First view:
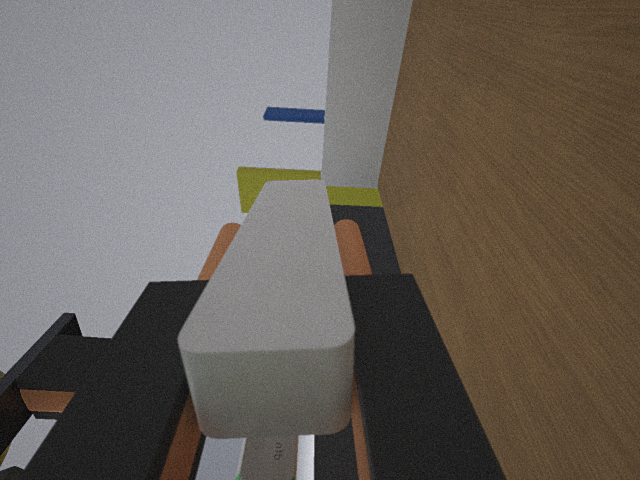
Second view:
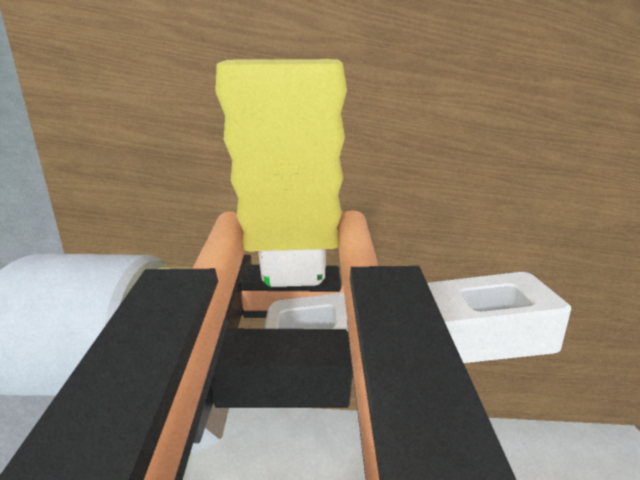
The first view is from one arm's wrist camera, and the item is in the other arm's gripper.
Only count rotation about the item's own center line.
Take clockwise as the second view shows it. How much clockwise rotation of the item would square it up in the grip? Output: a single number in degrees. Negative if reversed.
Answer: +1.8

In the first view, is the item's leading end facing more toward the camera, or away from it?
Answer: Toward

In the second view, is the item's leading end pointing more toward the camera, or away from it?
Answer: Away
